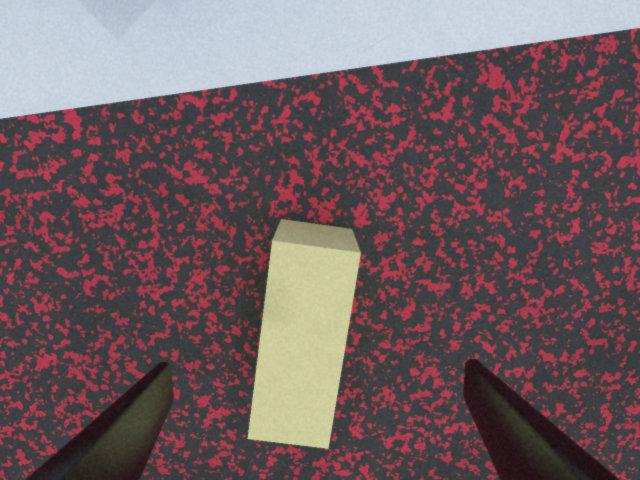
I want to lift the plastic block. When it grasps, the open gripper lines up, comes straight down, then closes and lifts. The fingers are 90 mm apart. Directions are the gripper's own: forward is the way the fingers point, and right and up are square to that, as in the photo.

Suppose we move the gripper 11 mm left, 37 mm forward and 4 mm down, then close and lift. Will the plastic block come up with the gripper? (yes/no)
yes

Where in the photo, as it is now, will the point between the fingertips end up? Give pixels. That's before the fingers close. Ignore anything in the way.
(290, 340)

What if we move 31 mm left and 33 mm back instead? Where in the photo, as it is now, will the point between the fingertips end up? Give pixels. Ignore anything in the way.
(189, 449)
